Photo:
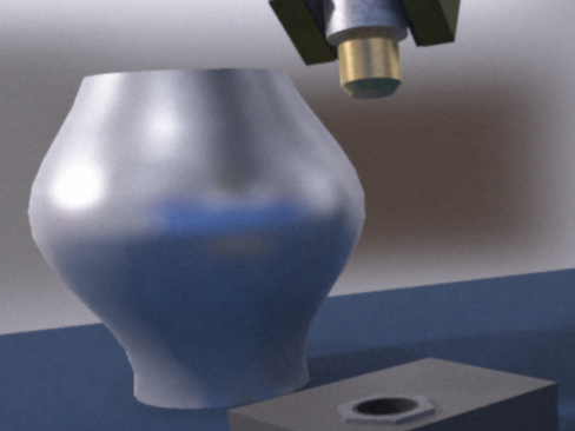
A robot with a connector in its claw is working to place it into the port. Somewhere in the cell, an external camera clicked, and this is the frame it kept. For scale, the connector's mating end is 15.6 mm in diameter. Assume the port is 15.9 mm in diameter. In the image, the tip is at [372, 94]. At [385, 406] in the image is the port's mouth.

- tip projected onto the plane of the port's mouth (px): [393, 398]
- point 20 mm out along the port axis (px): [380, 333]
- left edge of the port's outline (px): [356, 408]
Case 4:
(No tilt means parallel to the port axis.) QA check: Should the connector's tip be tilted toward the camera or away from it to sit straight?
The tip should be tilted 11° away from the camera.
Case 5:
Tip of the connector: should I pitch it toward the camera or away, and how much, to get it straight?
Away, 11°
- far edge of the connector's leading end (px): [373, 98]
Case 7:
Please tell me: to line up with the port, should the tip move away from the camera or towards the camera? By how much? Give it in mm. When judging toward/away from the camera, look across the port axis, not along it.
8.0 mm towards
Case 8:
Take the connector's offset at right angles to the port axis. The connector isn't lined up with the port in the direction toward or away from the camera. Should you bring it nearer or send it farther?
Nearer
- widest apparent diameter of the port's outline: 59 px
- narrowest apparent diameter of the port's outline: 16 px
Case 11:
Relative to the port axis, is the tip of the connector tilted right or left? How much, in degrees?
1° right
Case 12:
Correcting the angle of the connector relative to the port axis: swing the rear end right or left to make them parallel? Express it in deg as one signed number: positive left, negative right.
-1
